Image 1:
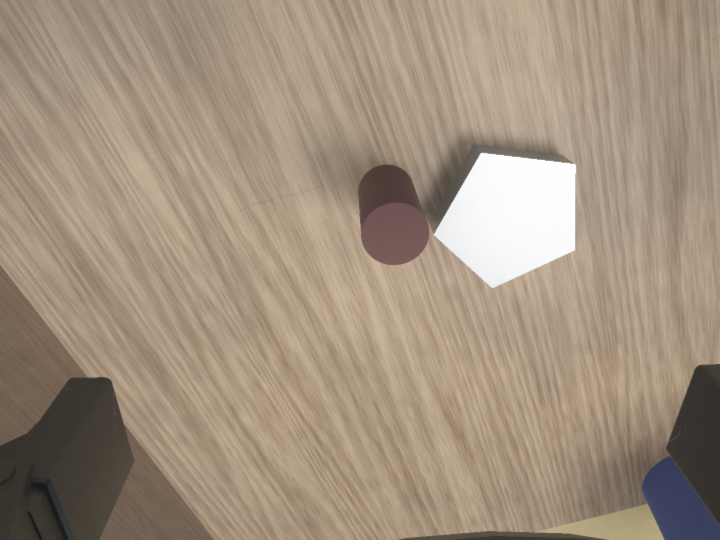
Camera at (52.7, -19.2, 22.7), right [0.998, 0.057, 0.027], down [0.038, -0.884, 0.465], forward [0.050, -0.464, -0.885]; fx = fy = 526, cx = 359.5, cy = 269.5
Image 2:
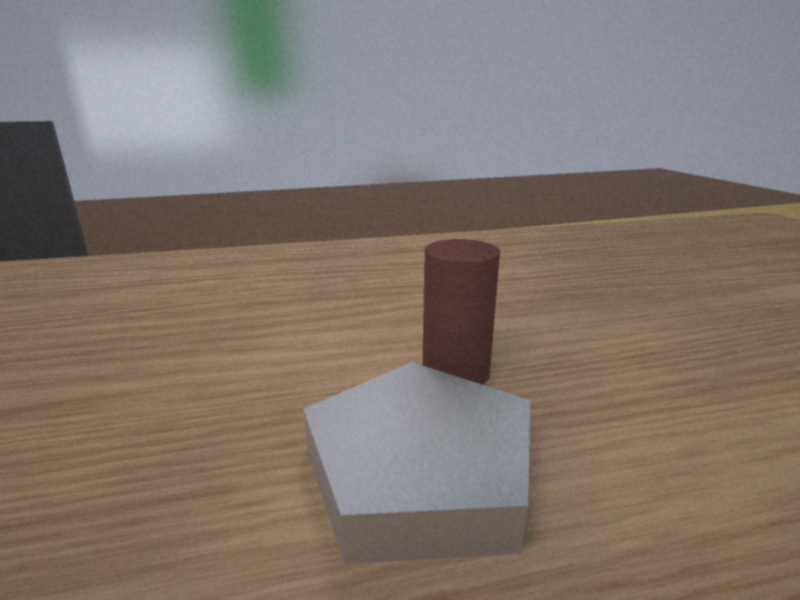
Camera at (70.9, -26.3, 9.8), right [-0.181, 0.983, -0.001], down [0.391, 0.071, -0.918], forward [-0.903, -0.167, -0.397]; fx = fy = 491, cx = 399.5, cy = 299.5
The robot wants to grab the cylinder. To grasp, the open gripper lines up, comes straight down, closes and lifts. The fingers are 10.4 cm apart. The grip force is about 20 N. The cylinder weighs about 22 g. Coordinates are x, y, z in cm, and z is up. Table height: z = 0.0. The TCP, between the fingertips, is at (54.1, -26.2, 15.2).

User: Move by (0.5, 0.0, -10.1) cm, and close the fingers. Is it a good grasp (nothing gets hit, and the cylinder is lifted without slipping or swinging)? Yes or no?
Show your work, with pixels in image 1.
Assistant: Open fingertips: (244, 218) and (535, 213)
Their height above the table: 5.2 cm
Way in: clear.
Between the pads: nothing. They close 0.4 cm short of it.
Answer: No

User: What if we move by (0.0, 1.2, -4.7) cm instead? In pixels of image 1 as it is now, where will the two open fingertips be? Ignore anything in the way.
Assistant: (186, 251) and (591, 245)

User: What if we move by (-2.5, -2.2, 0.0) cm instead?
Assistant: (14, 500) and (524, 487)
